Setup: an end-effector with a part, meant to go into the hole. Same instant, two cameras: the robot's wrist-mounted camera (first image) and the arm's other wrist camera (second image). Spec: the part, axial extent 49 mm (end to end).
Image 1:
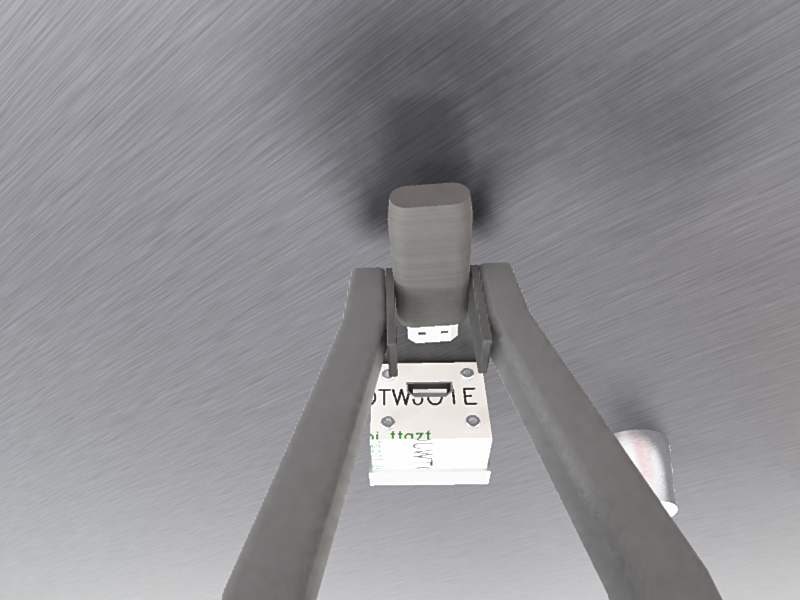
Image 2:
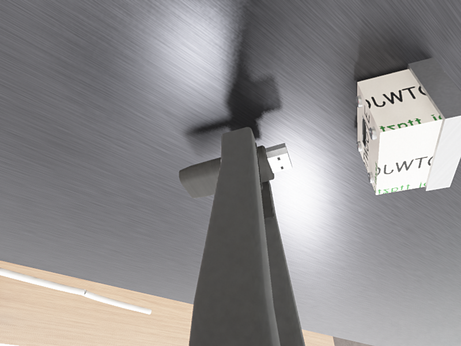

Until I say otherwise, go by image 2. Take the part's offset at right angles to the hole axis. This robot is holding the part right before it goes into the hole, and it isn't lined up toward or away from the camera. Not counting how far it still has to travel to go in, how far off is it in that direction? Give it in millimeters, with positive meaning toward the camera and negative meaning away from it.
+2.8 mm
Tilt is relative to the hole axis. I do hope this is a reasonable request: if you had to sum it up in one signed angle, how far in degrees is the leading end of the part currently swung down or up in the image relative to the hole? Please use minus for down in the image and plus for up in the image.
+3°
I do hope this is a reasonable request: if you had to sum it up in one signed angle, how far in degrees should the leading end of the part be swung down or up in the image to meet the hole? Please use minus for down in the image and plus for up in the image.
-3°
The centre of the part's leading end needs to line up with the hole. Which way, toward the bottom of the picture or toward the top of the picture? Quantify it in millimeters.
3.2 mm up
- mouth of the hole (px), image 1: x=429, y=389
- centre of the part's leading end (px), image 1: x=432, y=336
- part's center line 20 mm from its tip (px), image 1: x=431, y=287
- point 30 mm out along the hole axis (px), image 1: x=432, y=330
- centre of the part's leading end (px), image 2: x=289, y=157
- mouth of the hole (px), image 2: x=364, y=133
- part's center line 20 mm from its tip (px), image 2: x=245, y=168
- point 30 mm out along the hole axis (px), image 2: x=293, y=148
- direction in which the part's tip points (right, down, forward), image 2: [0.94, -0.25, -0.25]
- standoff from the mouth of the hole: 32.4 mm
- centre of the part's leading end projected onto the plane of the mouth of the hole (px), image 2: x=367, y=140
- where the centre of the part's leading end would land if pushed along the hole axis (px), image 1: x=430, y=400
